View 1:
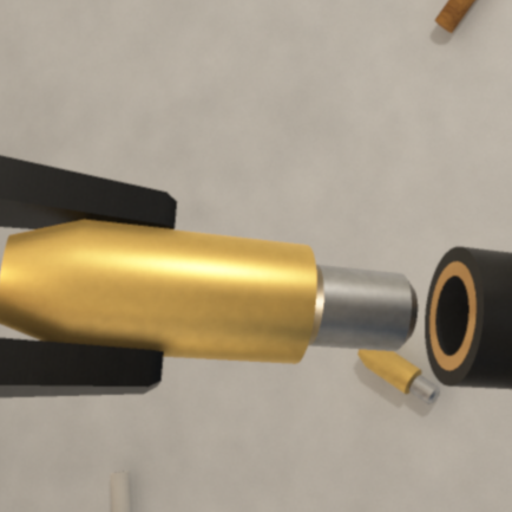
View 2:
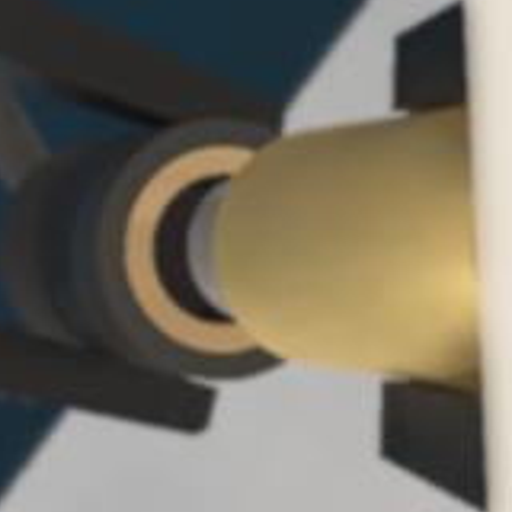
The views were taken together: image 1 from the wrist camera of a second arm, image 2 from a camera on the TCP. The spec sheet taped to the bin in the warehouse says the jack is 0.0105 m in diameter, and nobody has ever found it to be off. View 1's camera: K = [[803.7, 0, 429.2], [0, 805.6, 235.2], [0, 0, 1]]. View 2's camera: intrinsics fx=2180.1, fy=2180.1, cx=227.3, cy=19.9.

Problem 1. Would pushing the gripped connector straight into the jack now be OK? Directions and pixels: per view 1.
Yes. It's lined up and straight, so slide it straight in.
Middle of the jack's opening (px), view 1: (451, 315)
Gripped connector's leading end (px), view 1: (407, 312)
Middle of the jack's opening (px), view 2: (224, 249)
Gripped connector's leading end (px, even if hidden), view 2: (252, 246)
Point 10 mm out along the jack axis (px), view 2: (270, 249)
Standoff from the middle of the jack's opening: 6.3 mm
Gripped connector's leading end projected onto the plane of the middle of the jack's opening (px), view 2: (224, 246)
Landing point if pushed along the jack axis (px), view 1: (451, 316)
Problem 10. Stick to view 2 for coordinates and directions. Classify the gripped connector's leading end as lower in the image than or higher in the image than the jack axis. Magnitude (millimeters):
Higher, 0.2 mm
